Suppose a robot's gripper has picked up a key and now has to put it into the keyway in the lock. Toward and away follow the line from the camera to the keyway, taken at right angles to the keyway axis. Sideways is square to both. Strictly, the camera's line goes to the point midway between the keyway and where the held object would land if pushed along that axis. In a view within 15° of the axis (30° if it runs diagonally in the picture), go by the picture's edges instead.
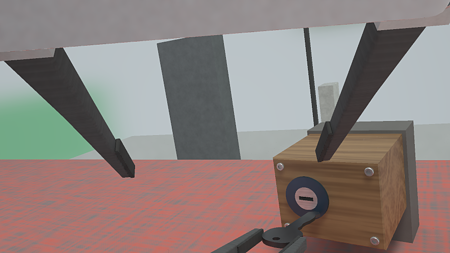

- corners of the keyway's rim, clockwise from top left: (298, 196), (313, 197), (313, 201), (299, 199)
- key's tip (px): (317, 213)
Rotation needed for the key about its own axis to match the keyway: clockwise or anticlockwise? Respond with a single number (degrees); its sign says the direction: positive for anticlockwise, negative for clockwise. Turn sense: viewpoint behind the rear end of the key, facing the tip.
0.0
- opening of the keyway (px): (306, 198)
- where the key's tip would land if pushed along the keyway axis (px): (317, 212)
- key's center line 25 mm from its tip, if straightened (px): (300, 231)
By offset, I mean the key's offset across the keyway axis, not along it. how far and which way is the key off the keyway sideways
10.6 mm right
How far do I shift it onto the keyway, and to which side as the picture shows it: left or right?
10.6 mm to the left
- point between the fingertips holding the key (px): (280, 236)
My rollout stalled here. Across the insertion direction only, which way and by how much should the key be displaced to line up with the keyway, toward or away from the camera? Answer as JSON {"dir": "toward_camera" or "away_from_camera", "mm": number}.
{"dir": "toward_camera", "mm": 1.8}
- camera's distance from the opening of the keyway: 23.7 cm
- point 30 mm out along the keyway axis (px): (284, 219)
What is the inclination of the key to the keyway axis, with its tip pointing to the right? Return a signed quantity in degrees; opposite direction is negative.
6.6
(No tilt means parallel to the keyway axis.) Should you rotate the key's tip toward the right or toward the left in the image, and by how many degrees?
Toward the left, 6.6°
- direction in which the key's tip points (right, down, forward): [0.63, -0.12, 0.77]
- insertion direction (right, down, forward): [0.57, -0.23, 0.78]
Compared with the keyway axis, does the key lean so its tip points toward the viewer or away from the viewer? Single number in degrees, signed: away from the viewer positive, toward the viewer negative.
2.8
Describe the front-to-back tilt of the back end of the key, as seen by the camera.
Leaning toward the camera
